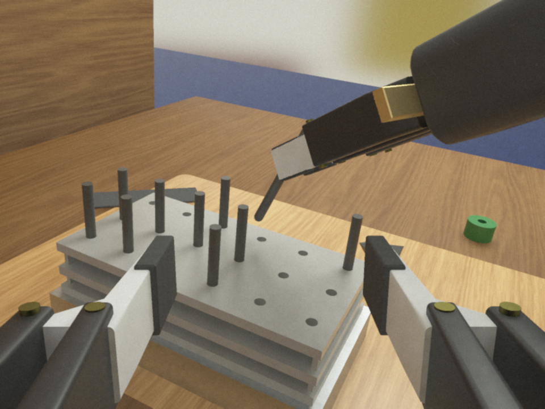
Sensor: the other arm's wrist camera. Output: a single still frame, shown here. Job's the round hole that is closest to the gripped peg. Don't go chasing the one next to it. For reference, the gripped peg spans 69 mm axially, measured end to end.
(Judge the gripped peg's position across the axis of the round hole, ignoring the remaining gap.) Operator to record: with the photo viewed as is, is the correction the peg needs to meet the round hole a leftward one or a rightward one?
Rightward
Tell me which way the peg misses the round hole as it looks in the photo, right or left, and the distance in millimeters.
Left, 5 millimeters
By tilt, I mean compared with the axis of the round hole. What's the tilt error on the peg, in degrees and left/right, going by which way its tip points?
23° left
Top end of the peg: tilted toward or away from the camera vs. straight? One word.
away
